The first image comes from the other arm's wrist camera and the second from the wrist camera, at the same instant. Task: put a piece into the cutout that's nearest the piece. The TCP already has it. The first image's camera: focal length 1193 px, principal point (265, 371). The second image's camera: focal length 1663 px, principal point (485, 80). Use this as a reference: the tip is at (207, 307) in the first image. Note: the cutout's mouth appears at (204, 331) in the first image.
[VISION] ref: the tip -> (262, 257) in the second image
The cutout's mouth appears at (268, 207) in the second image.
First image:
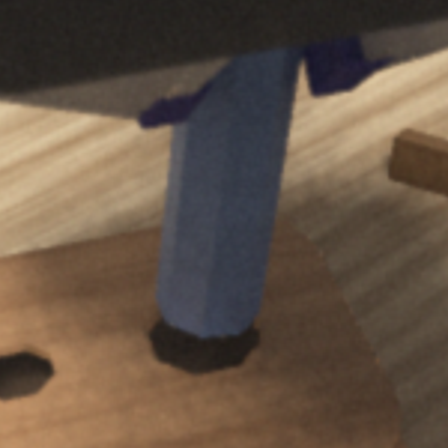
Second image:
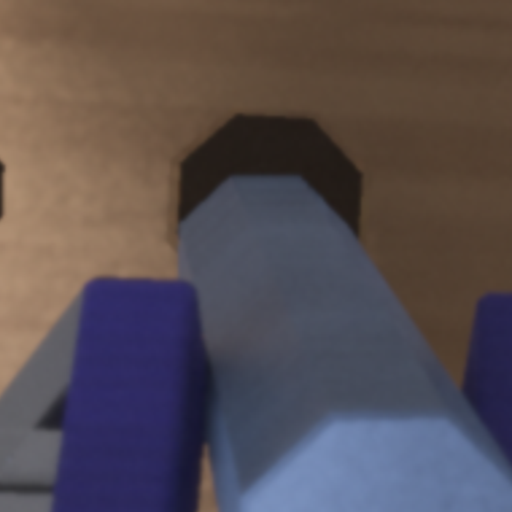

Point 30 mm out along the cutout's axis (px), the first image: (194, 179)
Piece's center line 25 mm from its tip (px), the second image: (294, 334)
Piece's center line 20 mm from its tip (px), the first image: (221, 198)

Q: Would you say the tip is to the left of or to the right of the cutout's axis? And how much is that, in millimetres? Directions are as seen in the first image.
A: Right, 0.7 mm

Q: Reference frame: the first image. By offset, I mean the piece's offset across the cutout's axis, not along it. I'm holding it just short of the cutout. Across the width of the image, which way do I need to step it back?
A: To the left.

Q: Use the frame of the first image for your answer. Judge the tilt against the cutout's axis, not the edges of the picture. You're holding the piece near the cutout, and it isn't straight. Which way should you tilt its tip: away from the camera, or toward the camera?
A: away
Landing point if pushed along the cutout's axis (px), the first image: (209, 342)
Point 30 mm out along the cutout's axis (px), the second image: (242, 300)
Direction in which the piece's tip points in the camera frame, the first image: [-0.14, 0.77, 0.63]
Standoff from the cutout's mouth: 7.6 mm
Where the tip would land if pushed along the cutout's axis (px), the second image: (268, 236)

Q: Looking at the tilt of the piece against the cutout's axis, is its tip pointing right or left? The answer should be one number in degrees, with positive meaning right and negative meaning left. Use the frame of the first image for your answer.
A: -9

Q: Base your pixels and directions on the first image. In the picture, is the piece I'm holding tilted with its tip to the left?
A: Yes

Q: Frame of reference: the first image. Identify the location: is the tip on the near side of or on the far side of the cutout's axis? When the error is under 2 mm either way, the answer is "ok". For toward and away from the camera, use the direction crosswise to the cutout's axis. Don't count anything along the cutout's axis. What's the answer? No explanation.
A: Near side

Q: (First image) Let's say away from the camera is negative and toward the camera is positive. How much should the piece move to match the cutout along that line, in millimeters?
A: -2.8 mm

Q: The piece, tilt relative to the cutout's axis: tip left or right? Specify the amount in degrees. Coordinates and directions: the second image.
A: Left, 10°

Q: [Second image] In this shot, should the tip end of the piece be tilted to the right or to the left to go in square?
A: It should be tilted to the right.
